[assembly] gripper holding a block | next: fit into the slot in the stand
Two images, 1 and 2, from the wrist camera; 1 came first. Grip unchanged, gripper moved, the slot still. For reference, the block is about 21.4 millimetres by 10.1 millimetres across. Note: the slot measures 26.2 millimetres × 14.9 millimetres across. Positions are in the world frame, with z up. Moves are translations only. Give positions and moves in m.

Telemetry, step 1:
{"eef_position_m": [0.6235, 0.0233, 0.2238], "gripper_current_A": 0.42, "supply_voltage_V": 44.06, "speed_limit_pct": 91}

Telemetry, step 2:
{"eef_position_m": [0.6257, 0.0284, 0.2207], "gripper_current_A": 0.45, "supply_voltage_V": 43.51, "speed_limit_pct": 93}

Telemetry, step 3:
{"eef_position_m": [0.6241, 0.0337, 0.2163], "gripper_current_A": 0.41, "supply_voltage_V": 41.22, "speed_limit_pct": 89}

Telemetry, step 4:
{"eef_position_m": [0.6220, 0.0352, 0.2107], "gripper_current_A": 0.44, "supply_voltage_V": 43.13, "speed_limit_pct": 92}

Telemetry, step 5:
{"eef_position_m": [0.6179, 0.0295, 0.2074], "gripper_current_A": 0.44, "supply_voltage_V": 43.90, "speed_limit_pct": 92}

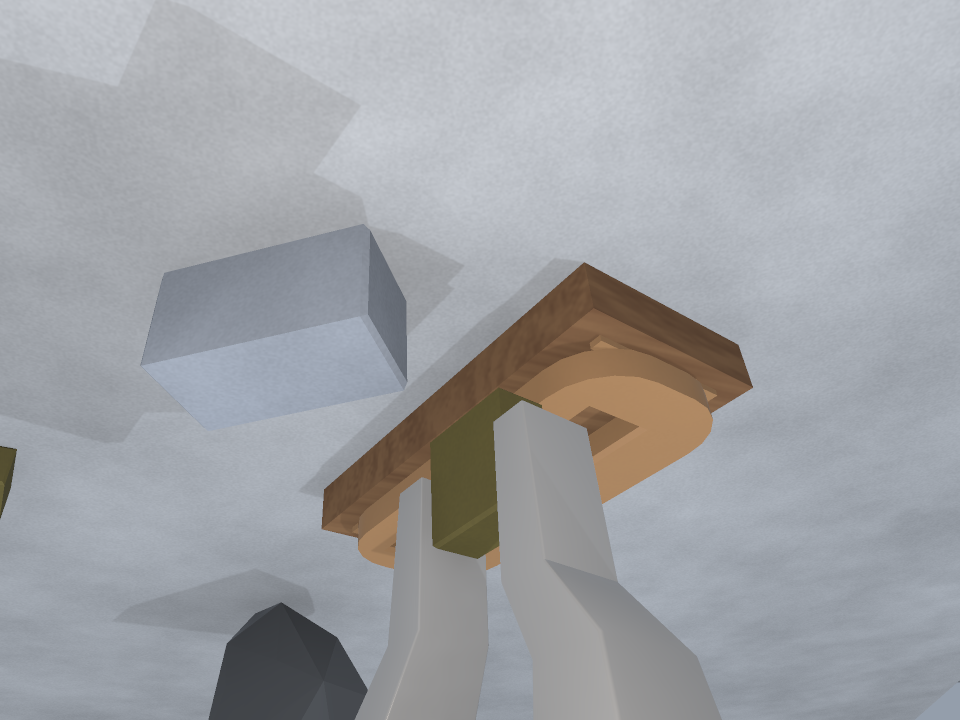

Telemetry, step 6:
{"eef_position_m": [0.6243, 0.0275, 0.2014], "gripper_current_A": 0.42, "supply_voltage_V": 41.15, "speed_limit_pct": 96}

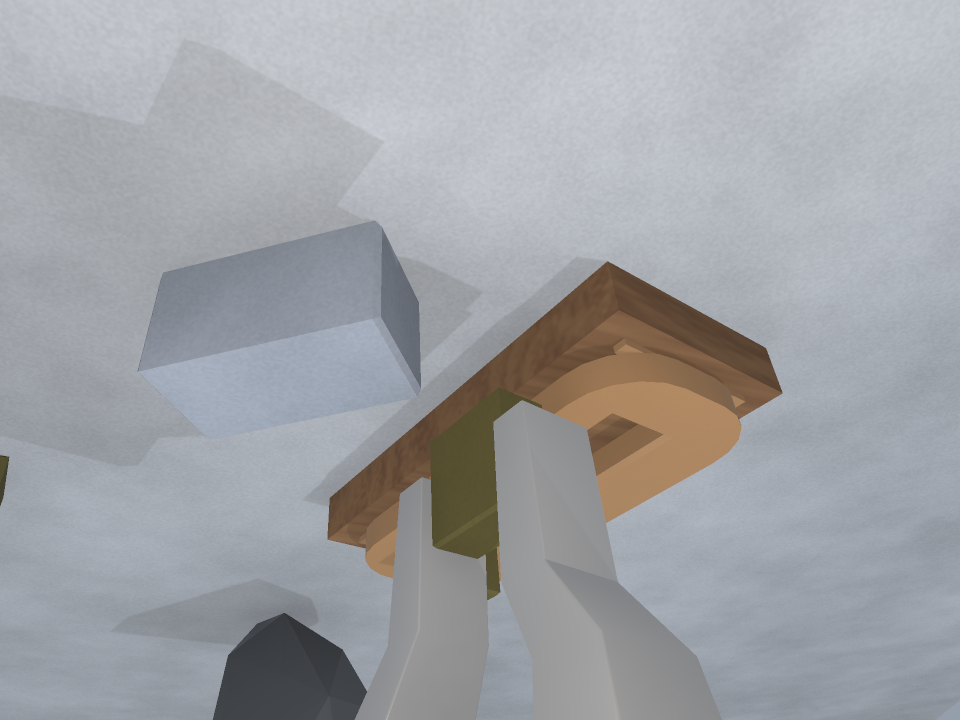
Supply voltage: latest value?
41.15 V
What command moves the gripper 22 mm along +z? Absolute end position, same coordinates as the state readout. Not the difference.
[0.6243, 0.0275, 0.2234]
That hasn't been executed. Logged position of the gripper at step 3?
[0.6241, 0.0337, 0.2163]
